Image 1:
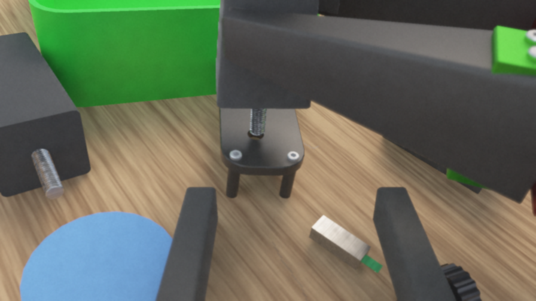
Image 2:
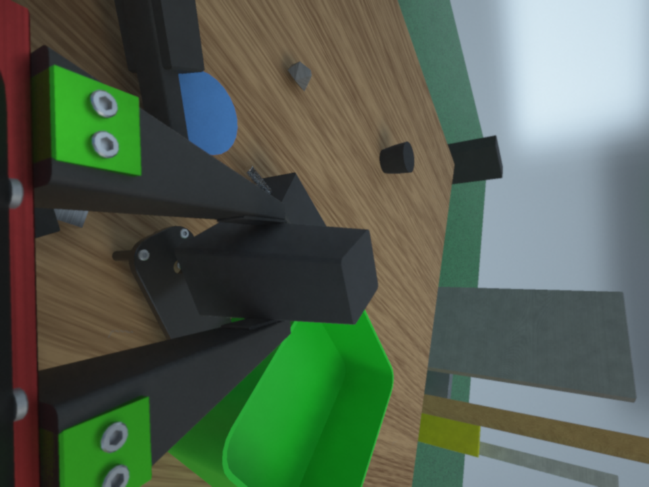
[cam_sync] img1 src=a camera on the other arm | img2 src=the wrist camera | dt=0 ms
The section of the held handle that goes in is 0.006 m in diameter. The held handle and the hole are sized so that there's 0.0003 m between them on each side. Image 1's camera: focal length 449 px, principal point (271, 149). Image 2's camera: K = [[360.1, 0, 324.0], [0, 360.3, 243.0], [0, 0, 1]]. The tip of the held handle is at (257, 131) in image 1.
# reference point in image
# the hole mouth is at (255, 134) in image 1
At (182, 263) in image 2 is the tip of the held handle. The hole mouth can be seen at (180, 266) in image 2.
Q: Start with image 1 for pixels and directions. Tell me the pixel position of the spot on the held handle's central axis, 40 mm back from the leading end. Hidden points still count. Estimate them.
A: (264, 35)
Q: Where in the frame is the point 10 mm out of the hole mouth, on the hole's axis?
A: (258, 114)
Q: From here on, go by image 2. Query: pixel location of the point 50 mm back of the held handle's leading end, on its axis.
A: (268, 269)
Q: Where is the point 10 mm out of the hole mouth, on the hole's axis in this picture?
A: (193, 266)
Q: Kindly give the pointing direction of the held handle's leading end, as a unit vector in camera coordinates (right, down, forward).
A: [-0.87, -0.02, 0.49]
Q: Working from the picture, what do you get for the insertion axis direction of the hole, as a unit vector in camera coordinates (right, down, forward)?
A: [-0.83, 0.04, 0.55]
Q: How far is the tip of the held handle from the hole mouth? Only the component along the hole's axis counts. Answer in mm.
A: 3.1 mm
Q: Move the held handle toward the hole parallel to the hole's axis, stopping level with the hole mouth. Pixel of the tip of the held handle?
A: (178, 263)
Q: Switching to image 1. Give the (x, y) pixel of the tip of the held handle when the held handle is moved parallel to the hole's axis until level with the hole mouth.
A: (256, 137)
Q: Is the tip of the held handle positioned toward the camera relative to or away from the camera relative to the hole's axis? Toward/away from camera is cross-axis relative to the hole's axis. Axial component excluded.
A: toward
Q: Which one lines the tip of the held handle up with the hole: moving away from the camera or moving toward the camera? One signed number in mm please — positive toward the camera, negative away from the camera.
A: -2.0
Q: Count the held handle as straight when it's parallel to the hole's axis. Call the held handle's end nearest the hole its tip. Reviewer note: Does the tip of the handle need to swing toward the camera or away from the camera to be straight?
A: The tip needs to swing 4° away from the camera.
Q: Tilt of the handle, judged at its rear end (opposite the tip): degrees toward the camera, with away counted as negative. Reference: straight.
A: -4°
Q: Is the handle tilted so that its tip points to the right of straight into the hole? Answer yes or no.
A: yes
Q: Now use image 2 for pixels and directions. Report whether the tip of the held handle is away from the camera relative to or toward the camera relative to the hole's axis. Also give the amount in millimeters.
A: toward, 1.1 mm
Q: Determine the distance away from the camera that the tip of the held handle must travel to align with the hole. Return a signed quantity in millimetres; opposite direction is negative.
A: 1.1
